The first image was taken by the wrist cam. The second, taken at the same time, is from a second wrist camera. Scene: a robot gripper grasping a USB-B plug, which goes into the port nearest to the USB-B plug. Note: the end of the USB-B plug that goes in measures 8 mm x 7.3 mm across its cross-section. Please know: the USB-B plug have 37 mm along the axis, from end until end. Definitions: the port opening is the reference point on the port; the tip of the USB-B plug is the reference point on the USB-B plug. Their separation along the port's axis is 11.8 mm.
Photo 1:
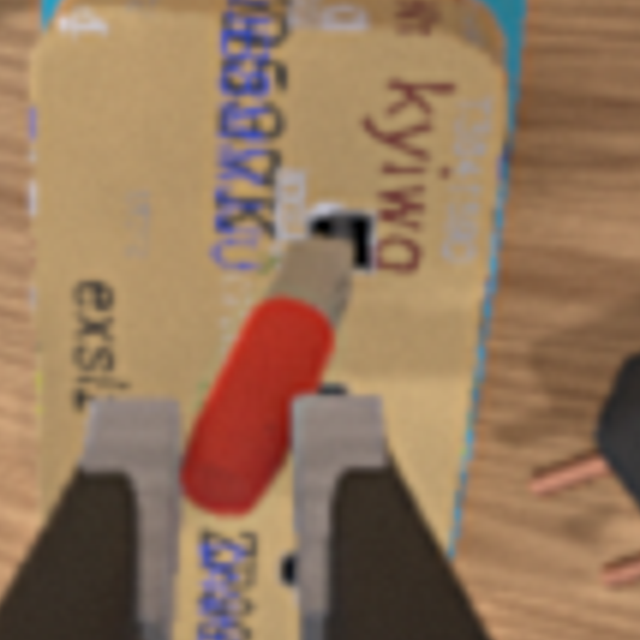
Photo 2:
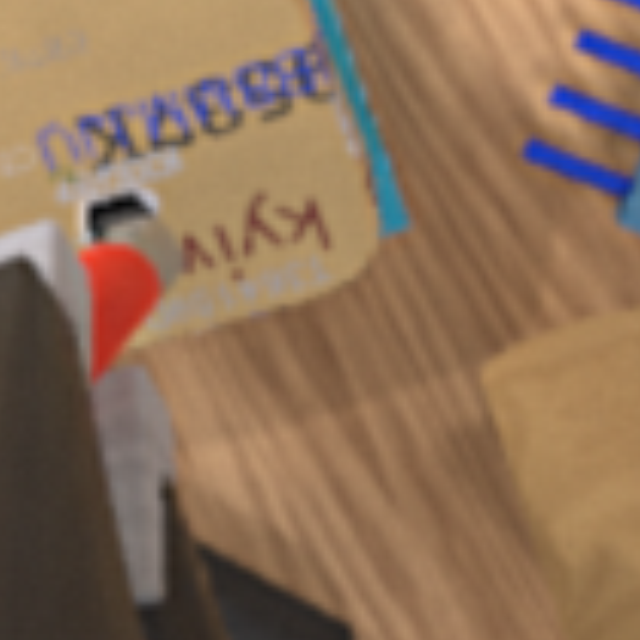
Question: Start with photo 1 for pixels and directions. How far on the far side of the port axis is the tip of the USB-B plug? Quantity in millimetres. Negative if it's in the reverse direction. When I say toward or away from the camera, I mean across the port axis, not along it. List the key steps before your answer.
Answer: Photo 1: tip at [323, 260], port at [339, 240]
Photo 2: tip at [145, 247], port at [120, 222]
Let g be the gap along the axis, d the offset away from photo 1's camera, and s the offset to the right in photo 1
s ≈ -1.6 mm
In photo 1 it looks 2.6 mm out along the axis: 0.55 g + 0.83 d + 0.01 s = 2.6
In photo 2 it looks 3.5 mm across the axis (right is positive): -0.89 d + 0.45 s = 3.5
Solving: g = 11.9 mm, d = -4.7 mm
Answer: -4.7
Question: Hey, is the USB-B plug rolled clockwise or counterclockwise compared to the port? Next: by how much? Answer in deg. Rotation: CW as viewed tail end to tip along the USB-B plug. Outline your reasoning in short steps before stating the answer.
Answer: Across its tip, its midline runs from [293, 256] to [353, 265]
Matched to the port, that would run from [293, 254] to [353, 266]
So it's rolled about 4° counterclockwise
Answer: 4° counterclockwise
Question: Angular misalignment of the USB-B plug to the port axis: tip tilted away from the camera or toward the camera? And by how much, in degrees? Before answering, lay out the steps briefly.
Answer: Tip at [323, 260]
30 mm back along its center line: [240, 442]
If it were straight, that would be at [299, 420]
The difference has a component of 34.8 px away from the camera
At about 7.1 px/mm, that's 34.8 / 7.1 = 4.9 mm
Its tail end leans asin(4.9 / 30) = 9° that way, so its tip points toward the camera
Answer: 9° toward
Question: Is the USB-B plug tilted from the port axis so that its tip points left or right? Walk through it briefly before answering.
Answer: Tip at [323, 260]
30 mm back along its center line: [240, 442]
If it were straight, that would be at [299, 420]
The difference has a component of 56.7 px left
At about 10.01 px/mm, that's 56.7 / 10.01 = 5.7 mm
Its tail end leans asin(5.7 / 30) = 11° that way, so its tip points right
Answer: right
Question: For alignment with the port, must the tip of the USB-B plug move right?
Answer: yes
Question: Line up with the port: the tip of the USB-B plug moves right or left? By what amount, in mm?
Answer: 1.6 mm right
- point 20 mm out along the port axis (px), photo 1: [327, 333]
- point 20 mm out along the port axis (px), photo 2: [105, 300]
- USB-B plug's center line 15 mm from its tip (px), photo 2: [106, 292]
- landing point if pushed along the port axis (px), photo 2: [152, 203]
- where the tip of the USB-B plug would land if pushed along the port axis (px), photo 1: [330, 208]
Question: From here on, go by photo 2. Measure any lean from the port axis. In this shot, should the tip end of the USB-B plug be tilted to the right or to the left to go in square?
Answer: It should be tilted to the left.
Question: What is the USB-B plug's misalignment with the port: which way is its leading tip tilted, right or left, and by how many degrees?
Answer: Right, 13 degrees
